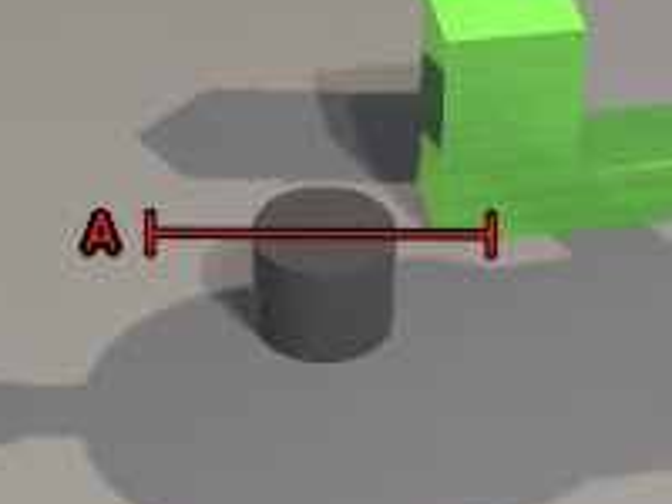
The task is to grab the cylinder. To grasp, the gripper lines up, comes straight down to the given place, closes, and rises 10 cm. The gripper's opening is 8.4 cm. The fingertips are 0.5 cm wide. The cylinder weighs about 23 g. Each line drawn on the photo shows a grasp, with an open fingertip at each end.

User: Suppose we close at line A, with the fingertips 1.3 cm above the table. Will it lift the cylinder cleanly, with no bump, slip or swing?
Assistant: No.
